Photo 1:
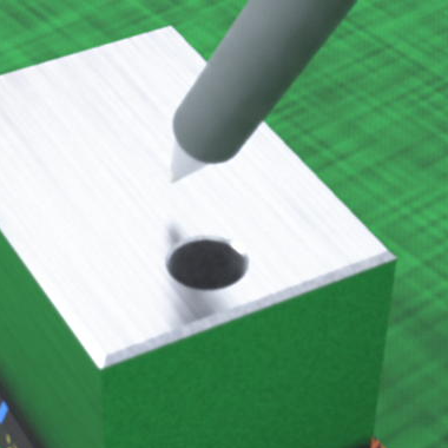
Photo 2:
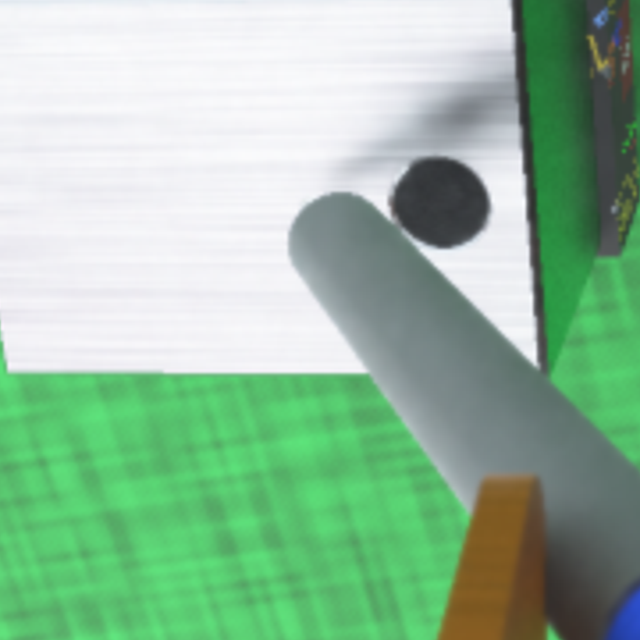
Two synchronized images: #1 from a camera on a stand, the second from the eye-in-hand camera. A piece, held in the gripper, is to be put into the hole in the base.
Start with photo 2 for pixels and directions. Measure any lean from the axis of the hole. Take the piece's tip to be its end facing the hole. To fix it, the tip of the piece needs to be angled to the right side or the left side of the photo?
It needs to be angled to the right side.
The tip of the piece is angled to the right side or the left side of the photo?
It is angled to the left side.
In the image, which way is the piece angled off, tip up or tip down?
Tip down
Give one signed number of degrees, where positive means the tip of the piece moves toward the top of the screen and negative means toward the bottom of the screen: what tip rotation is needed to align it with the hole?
5.5
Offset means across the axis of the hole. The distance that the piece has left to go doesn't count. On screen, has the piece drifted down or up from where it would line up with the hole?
Up
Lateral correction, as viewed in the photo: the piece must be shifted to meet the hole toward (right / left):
Right
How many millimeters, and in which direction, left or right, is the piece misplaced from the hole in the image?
15 mm, left
